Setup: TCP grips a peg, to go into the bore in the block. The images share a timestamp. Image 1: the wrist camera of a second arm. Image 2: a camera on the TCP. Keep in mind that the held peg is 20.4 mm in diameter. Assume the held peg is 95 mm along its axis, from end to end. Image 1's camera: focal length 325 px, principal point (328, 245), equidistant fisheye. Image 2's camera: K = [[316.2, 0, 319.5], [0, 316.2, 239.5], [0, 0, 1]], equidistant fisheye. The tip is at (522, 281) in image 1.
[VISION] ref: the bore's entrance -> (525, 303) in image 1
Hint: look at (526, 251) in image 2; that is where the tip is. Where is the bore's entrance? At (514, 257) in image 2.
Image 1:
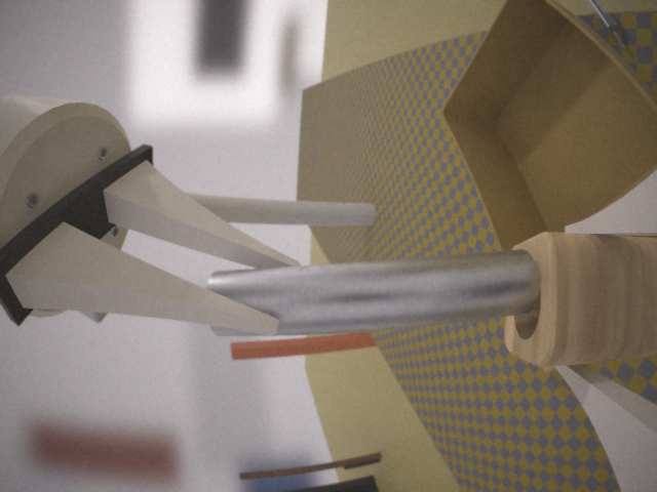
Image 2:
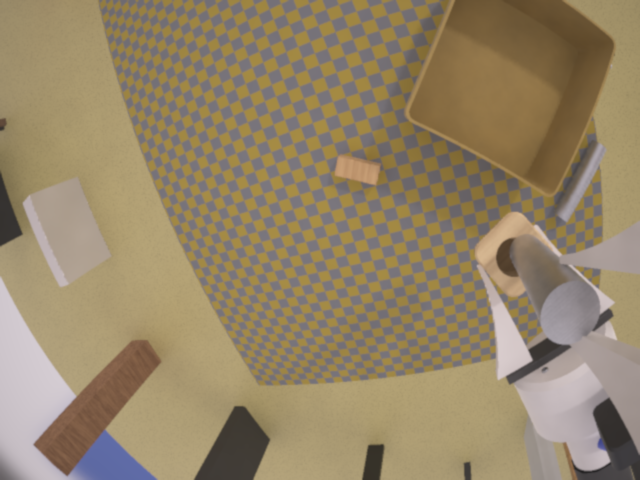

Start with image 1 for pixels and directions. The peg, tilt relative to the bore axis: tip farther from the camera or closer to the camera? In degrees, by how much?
7° farther
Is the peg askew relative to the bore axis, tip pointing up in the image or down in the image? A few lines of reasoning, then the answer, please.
Tip at (522, 281)
50 mm back along its center line: (367, 296)
If it were straight, that would be at (367, 277)
The difference has a component of 19.7 px down in the image
At about 3.34 px/mm, that's 19.7 / 3.34 = 5.9 mm
Its back end leans asin(5.9 / 50) = 7° that way, so its tip points up in the image
So: Up
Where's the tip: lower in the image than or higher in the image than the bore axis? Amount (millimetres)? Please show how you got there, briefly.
Tip at (522, 281), bore at (525, 303)
Gap along the axis ≈ 2.2 mm
Pushed straight in, it lands at (528, 281)
Its miss has a component of 22.5 px up in the image
Scale that way ≈ 3.14 px/mm
Offset = 22.5 / 3.14 = 7.2 mm
So: 7.2 mm higher
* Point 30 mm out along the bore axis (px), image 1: (437, 302)
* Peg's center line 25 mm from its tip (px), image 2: (533, 261)
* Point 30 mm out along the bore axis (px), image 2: (522, 259)
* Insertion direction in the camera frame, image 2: [0.46, 0.01, 0.89]
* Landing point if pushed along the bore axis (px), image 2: (525, 251)
